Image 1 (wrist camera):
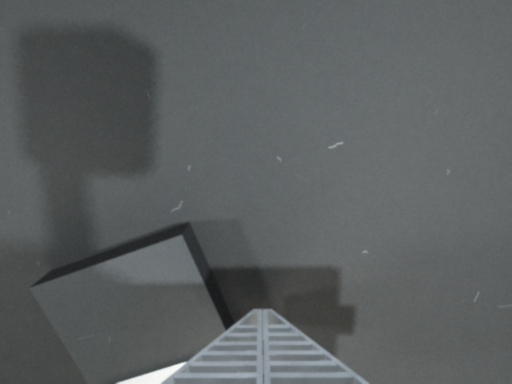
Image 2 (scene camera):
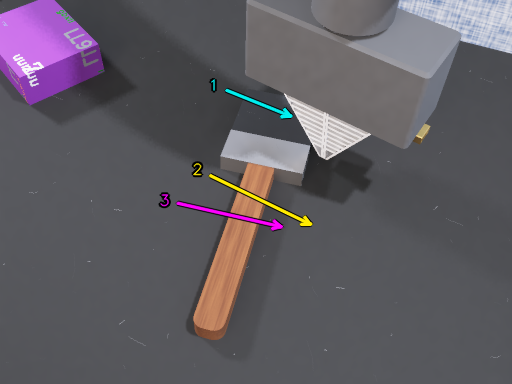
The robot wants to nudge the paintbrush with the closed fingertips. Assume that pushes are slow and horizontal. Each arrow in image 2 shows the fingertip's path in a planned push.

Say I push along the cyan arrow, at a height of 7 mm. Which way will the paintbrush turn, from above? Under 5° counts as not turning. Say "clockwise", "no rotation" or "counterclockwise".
clockwise
